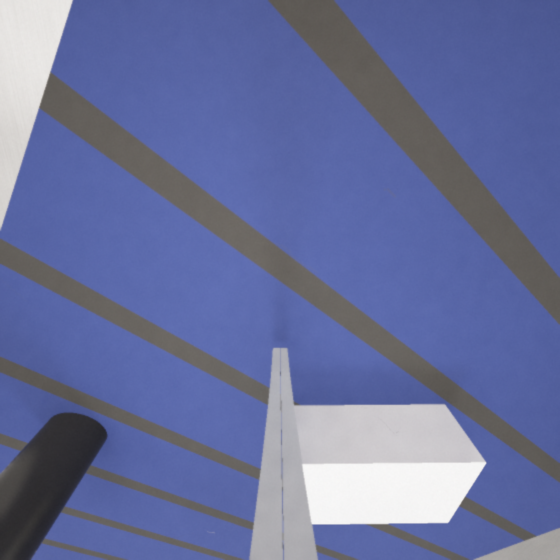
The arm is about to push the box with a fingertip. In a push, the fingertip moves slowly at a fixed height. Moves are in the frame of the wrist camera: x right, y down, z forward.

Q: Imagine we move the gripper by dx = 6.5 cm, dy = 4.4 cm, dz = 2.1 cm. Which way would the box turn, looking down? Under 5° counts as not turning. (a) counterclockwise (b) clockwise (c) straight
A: b

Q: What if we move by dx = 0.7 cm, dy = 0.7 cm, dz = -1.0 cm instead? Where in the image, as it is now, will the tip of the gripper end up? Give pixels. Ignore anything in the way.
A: [297, 383]

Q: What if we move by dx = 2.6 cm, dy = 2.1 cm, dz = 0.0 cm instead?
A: [341, 406]
